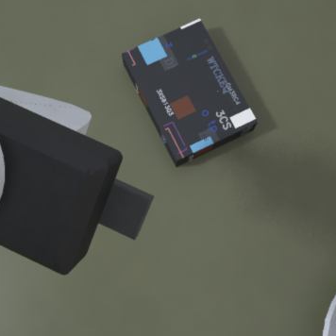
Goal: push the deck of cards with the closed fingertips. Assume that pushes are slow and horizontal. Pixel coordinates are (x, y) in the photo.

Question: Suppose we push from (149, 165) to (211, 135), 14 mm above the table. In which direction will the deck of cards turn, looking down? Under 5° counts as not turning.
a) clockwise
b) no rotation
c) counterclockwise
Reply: c
